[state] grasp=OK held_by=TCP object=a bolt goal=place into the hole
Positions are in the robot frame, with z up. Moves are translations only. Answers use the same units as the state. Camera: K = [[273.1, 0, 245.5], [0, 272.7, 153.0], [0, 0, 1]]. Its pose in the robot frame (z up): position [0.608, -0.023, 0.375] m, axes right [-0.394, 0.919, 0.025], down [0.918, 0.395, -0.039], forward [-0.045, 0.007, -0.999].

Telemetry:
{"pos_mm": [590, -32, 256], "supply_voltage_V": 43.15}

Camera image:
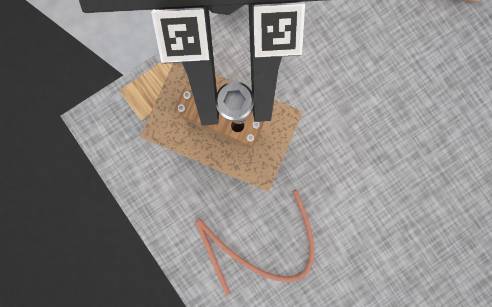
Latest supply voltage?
43.15 V
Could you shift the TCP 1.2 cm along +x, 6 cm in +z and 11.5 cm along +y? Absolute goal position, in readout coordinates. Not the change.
[602, 83, 316]
